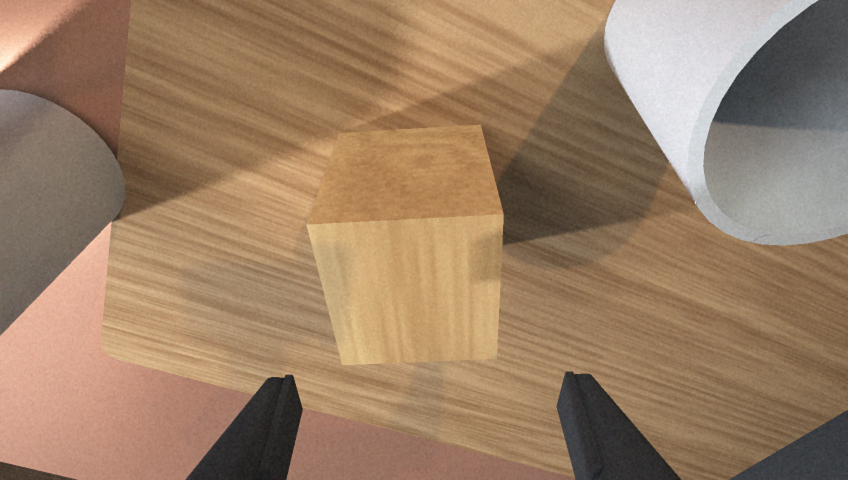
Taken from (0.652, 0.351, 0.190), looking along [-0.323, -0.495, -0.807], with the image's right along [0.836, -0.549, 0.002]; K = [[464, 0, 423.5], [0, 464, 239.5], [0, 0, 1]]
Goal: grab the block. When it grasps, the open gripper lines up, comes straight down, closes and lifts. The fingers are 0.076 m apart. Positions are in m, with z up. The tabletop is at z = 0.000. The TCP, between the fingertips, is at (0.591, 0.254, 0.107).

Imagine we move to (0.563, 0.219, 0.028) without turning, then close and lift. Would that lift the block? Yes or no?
No

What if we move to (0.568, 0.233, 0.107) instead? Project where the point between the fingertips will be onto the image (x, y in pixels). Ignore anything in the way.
(404, 446)

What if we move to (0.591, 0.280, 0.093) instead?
(379, 303)

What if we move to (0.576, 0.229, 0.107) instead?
(433, 444)

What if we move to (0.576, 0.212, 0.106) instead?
(459, 466)

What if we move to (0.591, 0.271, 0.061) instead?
(402, 254)

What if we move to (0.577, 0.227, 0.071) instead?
(435, 359)

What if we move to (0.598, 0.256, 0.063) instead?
(441, 277)
